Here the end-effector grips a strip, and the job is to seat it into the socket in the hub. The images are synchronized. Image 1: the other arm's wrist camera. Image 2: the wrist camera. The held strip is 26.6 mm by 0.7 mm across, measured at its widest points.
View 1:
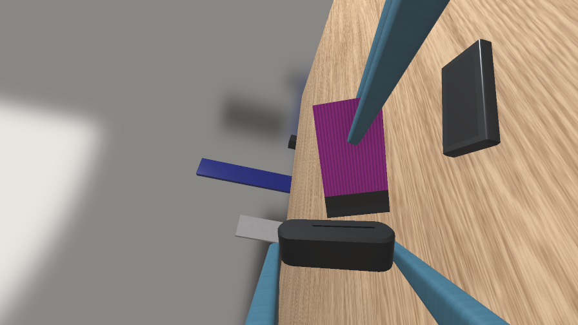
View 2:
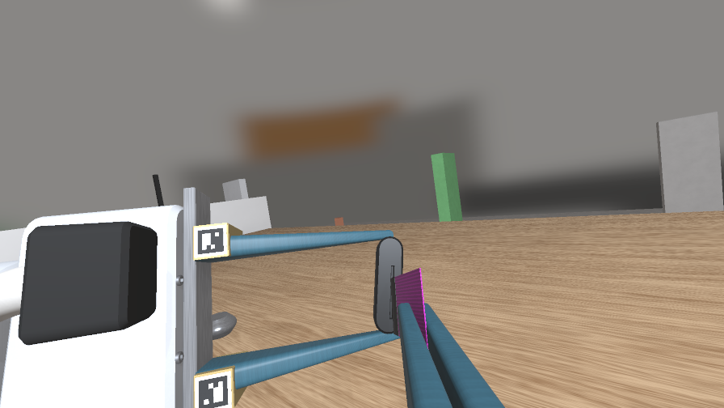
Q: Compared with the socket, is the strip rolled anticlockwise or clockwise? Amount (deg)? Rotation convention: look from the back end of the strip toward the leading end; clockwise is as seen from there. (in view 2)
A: Anticlockwise, 5°

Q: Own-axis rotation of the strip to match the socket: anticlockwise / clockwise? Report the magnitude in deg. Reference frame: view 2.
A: Clockwise, 5°

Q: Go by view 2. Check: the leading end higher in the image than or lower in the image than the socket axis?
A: Lower

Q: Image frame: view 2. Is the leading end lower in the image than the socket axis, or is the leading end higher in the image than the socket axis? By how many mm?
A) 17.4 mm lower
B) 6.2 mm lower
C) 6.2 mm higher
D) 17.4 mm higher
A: B

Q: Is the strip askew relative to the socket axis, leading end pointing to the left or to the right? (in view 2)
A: Left

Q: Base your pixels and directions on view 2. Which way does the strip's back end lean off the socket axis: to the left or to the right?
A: Right

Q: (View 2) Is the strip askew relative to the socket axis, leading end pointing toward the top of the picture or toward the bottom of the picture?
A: Down

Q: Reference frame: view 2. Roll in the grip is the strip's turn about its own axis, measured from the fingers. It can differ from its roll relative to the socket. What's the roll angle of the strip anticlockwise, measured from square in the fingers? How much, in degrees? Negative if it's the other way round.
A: 0
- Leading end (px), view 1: [357, 214]
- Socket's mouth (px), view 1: [343, 226]
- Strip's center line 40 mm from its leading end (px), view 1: [348, 122]
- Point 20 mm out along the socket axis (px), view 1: [343, 185]
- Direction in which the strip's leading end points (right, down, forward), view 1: [0.16, 0.97, 0.19]
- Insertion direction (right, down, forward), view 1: [0.08, 0.95, 0.32]
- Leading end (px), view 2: [392, 305]
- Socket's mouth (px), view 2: [392, 291]
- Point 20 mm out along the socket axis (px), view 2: [396, 294]
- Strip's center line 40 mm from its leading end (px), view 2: [416, 306]
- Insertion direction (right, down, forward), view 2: [0.00, 0.25, 0.97]
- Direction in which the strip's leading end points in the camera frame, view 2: [-0.12, 0.33, 0.94]
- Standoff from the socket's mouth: 6.2 mm
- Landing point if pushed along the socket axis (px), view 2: [391, 304]
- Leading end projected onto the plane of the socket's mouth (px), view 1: [357, 226]

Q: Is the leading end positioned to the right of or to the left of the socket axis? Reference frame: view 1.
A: Right

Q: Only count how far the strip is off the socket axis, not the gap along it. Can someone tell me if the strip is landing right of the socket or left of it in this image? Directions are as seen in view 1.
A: It's landing right of it.
